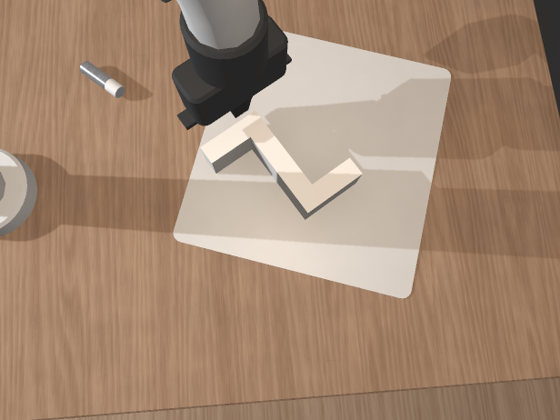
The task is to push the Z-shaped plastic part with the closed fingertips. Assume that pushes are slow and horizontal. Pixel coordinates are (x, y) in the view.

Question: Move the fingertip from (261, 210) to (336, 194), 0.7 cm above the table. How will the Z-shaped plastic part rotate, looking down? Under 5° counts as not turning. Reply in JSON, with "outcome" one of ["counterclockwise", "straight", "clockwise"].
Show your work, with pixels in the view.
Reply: In the view, it goes mostly right.
The center of mass is at (280, 166).
The push's line passes below the center of mass.
Pushing right, below the center of mass, turns it counterclockwise.
Answer: {"outcome": "counterclockwise"}
